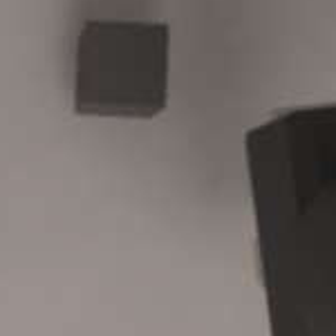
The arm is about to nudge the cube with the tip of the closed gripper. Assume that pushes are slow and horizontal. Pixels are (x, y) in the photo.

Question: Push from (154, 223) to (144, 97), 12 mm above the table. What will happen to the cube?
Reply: It slides, and turns counterclockwise by about 25° (seen from above).
